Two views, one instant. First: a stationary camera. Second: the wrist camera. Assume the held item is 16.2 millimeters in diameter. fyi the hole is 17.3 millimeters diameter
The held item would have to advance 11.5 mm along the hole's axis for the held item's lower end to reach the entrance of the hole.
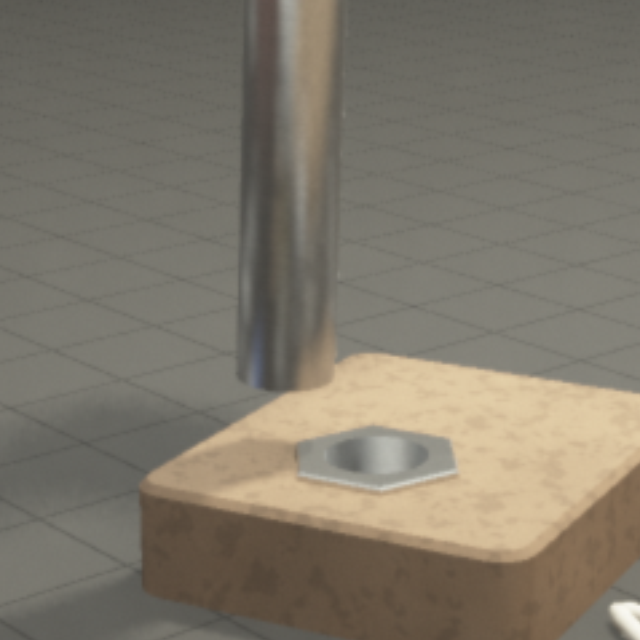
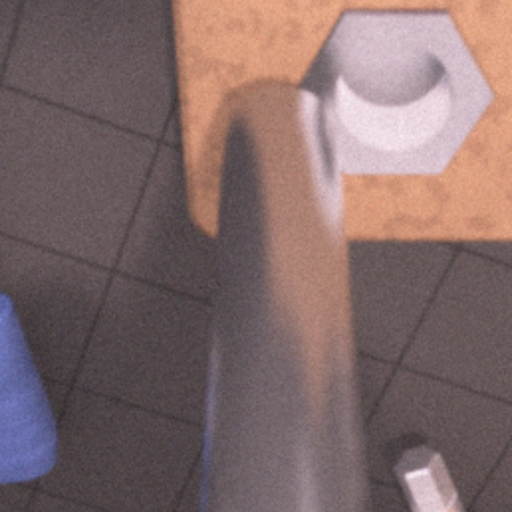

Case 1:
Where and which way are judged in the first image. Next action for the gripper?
Tilt the held item's back end 2° left, pivoting on its tip. Shift the held item 14.7 mm right and 6.9 mm towards the camera. Then push it straight in.
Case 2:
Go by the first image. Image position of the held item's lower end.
[285, 375]
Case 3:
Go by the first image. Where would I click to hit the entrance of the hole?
[376, 454]
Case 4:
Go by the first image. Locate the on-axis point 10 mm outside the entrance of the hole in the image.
[376, 396]
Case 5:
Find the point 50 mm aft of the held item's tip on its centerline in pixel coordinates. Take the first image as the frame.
[293, 77]
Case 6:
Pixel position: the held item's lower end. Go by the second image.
[280, 138]
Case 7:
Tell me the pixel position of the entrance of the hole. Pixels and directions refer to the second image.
[394, 97]
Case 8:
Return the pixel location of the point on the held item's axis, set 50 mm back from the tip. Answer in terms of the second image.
[283, 340]
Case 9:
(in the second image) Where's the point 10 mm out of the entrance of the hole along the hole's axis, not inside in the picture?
[396, 127]
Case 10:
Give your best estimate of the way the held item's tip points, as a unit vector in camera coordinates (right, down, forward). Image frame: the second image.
[-0.05, -0.58, 0.81]
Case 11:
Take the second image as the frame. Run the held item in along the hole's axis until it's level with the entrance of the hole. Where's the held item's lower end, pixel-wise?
[283, 103]
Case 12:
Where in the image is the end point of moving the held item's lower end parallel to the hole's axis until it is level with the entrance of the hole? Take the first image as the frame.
[286, 441]
